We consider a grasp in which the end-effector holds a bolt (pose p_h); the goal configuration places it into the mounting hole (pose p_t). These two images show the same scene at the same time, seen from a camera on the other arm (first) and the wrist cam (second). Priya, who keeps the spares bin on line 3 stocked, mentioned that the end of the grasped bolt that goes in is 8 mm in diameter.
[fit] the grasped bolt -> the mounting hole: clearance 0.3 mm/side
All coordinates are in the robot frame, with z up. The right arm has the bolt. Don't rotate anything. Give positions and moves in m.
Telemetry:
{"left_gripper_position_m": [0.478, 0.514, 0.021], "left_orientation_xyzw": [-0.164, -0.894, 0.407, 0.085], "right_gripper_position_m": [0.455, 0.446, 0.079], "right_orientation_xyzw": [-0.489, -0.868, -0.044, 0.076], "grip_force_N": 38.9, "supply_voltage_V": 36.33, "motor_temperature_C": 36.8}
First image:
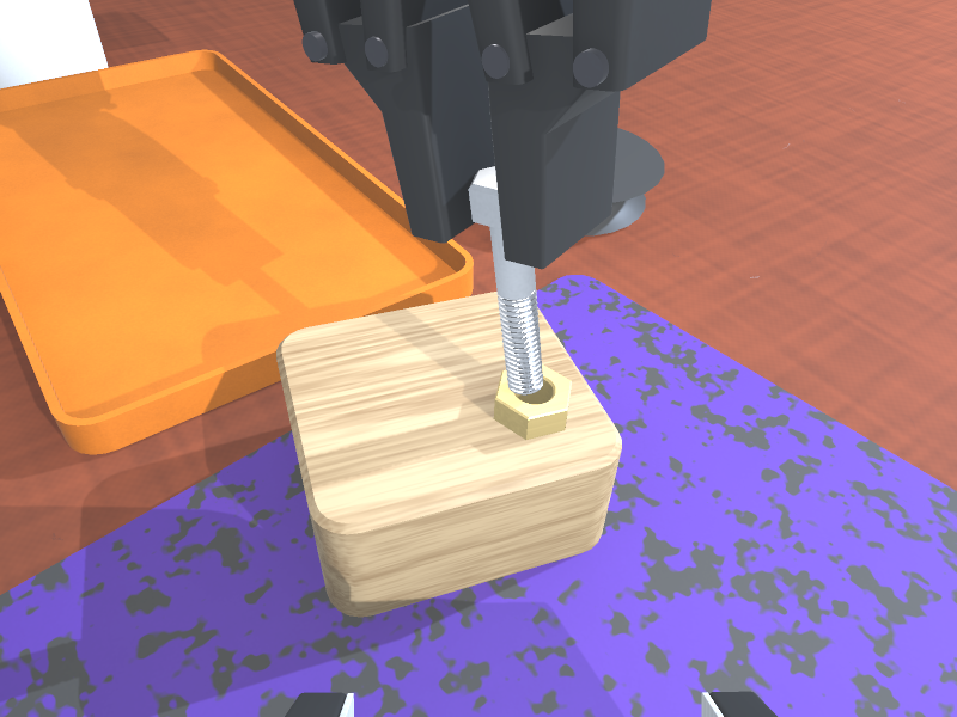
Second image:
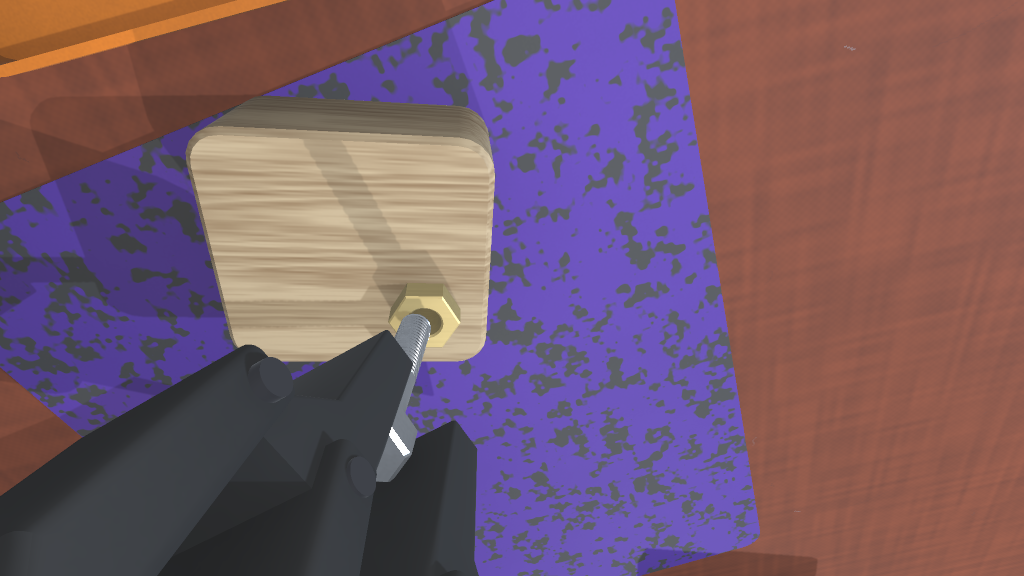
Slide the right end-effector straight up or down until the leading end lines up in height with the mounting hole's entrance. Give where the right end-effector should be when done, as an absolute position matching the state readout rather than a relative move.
[0.455, 0.446, 0.077]
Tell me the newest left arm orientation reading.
[-0.164, -0.894, 0.407, 0.085]
